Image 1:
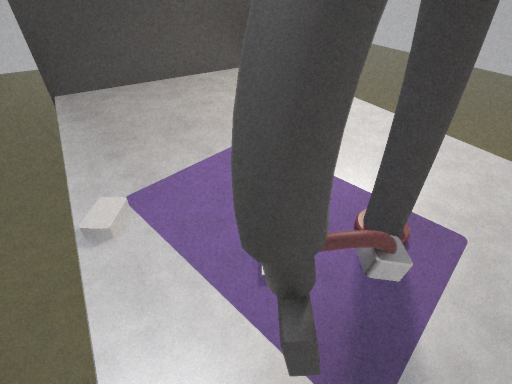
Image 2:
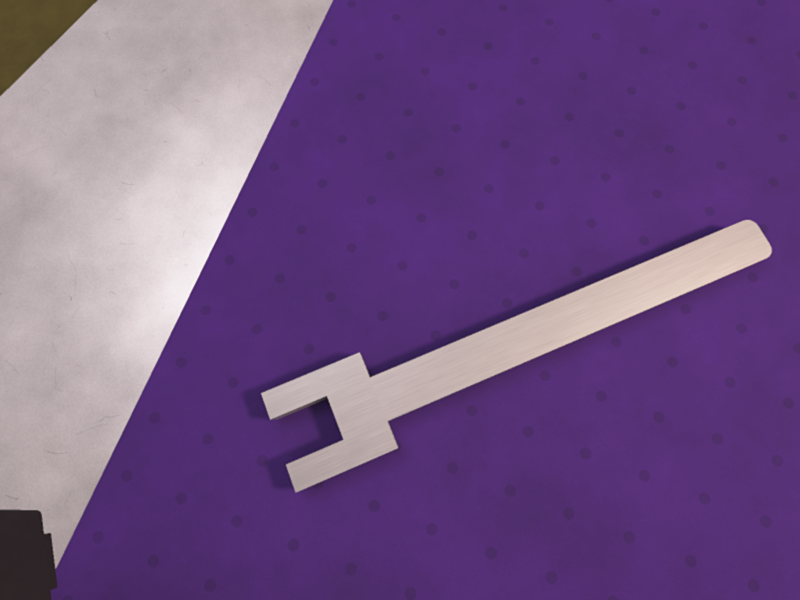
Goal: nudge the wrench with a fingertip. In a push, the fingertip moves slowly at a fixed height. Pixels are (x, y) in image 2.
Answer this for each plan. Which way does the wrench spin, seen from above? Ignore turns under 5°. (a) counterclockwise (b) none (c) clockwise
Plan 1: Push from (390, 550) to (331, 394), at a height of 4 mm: c
